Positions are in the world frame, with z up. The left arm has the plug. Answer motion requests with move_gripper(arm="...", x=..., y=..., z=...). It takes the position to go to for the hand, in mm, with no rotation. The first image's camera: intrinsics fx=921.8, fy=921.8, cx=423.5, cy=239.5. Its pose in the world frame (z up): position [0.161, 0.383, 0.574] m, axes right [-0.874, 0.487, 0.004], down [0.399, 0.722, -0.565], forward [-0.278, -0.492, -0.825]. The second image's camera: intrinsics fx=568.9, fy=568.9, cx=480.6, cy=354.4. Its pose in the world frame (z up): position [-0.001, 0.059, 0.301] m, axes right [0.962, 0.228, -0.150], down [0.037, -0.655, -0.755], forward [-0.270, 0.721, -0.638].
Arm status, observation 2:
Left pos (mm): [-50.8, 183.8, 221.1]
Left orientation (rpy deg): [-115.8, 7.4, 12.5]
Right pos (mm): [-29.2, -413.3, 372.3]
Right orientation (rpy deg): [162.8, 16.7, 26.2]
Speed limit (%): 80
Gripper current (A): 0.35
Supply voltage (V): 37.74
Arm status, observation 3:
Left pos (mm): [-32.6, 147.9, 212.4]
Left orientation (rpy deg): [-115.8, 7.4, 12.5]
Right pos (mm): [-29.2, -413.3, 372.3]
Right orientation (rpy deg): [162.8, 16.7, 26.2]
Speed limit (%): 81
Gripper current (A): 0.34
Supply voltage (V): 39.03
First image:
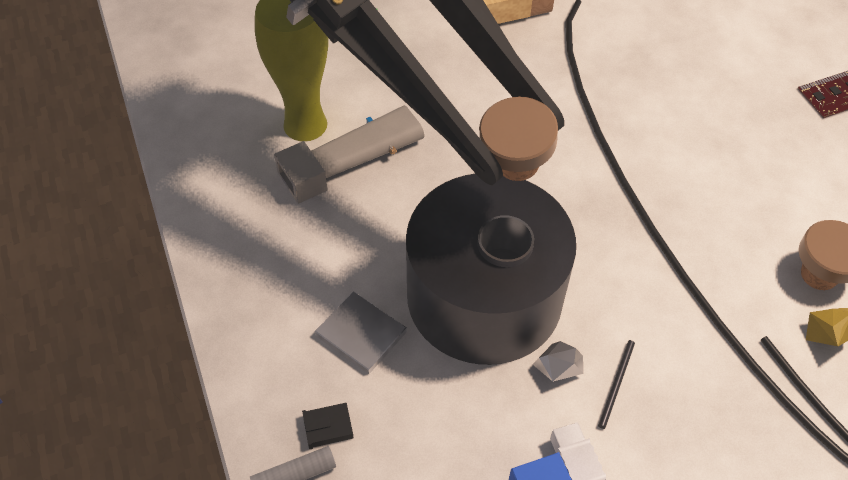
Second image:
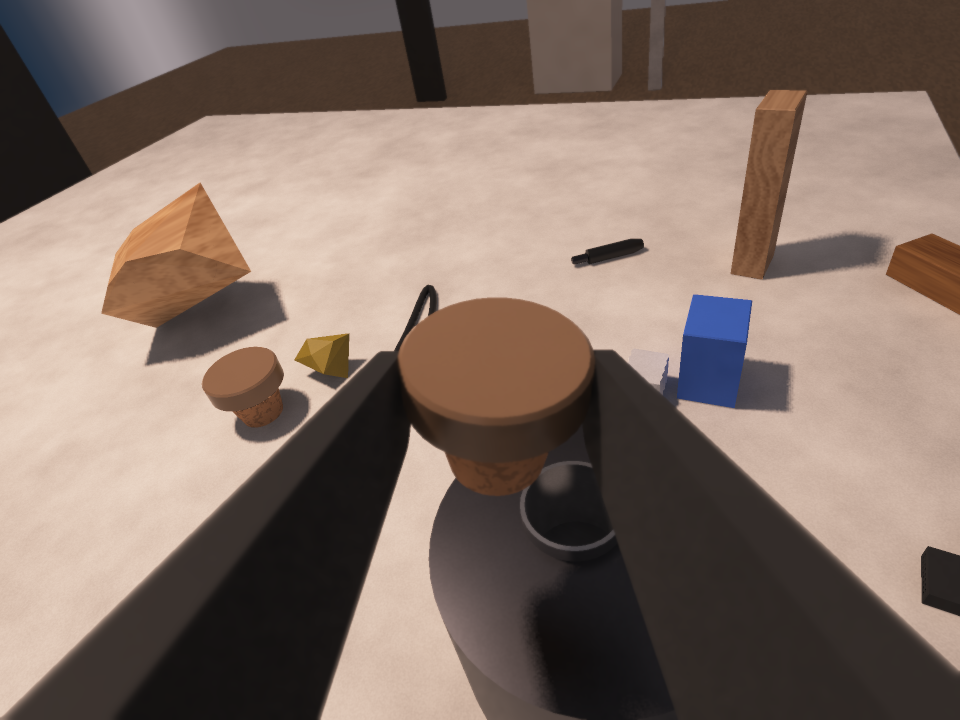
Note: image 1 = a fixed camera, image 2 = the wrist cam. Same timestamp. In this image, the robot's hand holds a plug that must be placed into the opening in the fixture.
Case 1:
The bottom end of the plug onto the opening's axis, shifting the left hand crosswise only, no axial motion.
move_gripper(arm="left", x=-18.6, y=164.1, z=212.4)
